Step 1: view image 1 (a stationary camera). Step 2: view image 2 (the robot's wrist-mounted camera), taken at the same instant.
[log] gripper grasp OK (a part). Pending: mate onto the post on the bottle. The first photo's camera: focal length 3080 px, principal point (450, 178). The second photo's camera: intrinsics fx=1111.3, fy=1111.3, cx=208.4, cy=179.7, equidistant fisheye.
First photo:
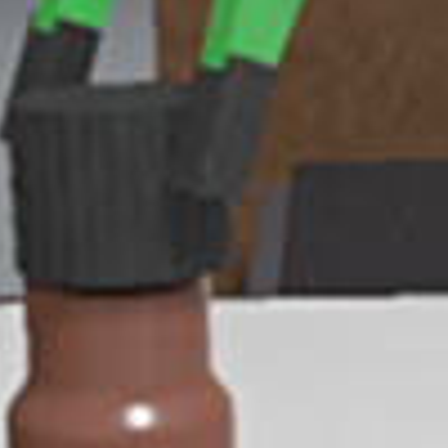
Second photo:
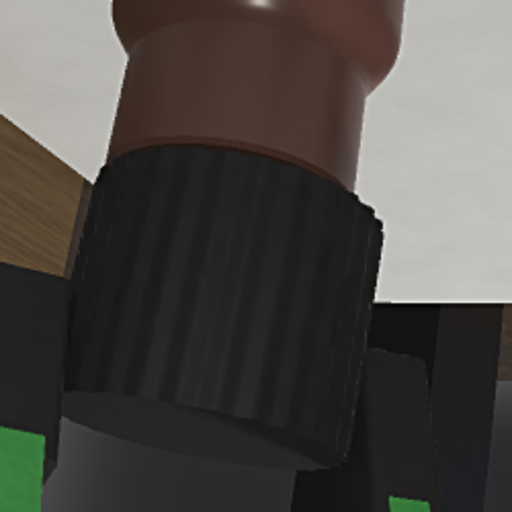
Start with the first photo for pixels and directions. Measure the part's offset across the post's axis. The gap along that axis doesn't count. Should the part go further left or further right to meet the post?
left

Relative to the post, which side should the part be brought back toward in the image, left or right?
Left

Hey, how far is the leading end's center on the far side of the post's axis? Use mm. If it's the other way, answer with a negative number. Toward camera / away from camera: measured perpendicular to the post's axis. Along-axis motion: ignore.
-1.0

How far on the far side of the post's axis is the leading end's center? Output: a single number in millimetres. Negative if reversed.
-1.0

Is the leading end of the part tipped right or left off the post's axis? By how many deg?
Right, 1 deg

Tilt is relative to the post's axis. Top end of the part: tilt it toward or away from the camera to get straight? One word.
toward

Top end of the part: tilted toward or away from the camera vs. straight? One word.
away
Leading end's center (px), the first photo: (124, 264)
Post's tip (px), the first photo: (116, 275)
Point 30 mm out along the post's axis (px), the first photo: (109, 89)
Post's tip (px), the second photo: (227, 194)
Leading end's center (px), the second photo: (238, 212)
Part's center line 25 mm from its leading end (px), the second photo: (196, 418)
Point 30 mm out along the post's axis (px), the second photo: (184, 443)
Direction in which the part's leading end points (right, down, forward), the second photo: [0.20, -0.91, 0.38]
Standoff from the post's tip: 2.0 mm
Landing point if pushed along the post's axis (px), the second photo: (241, 197)
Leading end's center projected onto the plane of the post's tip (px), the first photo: (125, 276)

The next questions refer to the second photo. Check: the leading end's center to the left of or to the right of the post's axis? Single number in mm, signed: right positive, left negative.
1.7

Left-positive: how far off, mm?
-1.7 mm
